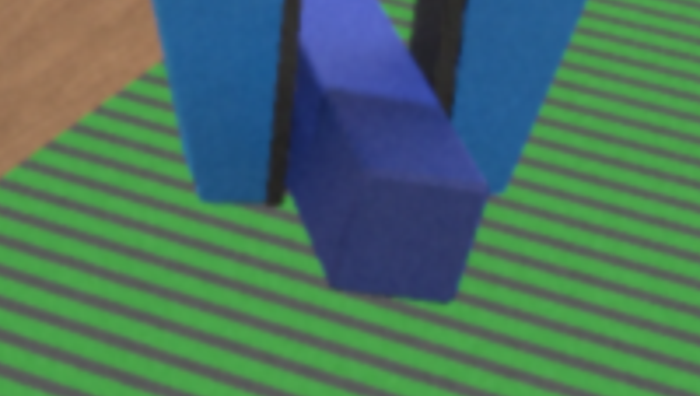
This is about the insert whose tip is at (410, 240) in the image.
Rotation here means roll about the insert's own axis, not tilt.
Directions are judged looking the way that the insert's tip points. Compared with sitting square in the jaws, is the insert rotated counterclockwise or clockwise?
Counterclockwise
